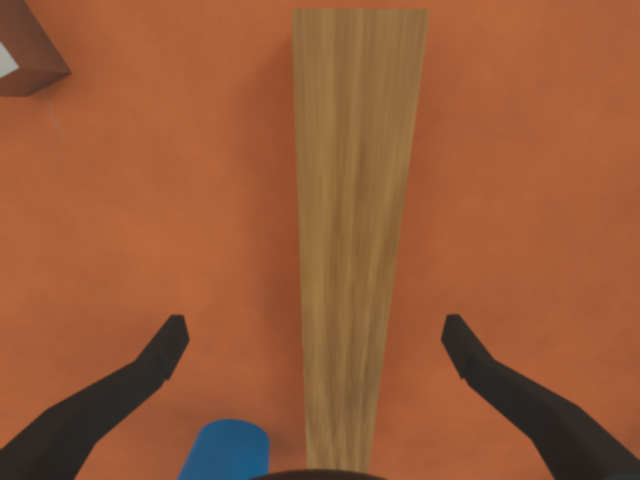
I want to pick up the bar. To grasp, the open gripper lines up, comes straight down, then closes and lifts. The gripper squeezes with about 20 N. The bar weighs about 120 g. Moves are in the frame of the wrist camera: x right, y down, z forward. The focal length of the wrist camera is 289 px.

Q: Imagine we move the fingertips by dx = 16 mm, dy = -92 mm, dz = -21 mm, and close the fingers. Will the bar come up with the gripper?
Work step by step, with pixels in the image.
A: Open fingertips: (205, 76) and (514, 79)
Their height above the table: 7 mm
Way in: clear.
The fingers overlap it by 18 mm from their tips.
Width at the pads: 36 mm
Once gripped, the pads press on it head-on.
Weight: about 120 g
Center of mass: (342, 313), 98 mm horizontally from the middle of where it's gripped
The pads can hold that.
Answer: Yes
